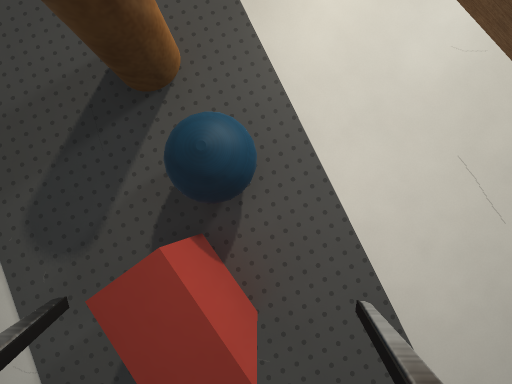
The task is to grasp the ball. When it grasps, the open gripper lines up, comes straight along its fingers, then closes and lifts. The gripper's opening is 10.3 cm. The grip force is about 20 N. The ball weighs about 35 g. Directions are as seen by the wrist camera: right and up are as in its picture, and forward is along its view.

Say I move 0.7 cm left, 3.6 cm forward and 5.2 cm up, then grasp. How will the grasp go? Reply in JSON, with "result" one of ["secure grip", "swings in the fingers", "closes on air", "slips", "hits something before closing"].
{"result": "secure grip"}

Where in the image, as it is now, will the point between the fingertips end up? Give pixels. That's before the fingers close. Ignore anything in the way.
(210, 169)

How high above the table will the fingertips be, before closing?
2.8 cm
